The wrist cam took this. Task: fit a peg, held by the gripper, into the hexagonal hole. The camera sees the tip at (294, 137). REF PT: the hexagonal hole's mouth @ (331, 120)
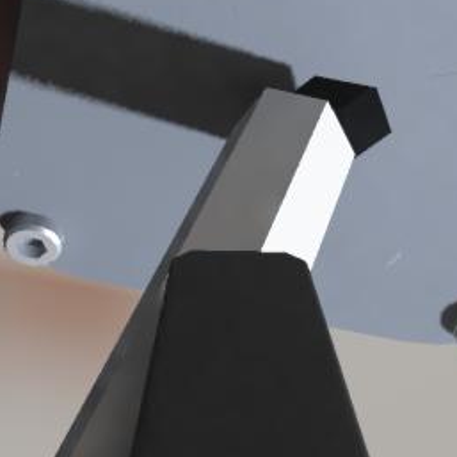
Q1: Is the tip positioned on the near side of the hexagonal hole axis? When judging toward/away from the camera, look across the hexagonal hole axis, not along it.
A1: yes

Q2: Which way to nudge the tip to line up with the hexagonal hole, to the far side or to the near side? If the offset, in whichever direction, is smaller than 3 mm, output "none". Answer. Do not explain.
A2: none

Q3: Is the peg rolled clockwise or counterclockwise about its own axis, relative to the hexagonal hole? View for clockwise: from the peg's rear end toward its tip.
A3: counterclockwise

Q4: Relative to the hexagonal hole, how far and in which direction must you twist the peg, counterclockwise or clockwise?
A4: Twist it 12° clockwise.

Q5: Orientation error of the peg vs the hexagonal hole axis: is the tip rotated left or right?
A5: right

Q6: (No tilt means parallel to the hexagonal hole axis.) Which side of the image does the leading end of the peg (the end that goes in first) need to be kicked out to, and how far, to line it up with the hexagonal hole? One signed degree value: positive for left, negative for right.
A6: 15°

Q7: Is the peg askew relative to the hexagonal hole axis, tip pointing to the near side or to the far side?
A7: far side

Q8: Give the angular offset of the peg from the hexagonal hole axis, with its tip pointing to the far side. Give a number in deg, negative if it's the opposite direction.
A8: 12
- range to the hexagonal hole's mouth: 12.1 cm
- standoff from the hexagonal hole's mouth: 3.1 mm
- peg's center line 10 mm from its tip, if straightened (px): (298, 226)
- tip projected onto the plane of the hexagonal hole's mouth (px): (293, 112)
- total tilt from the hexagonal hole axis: 19°
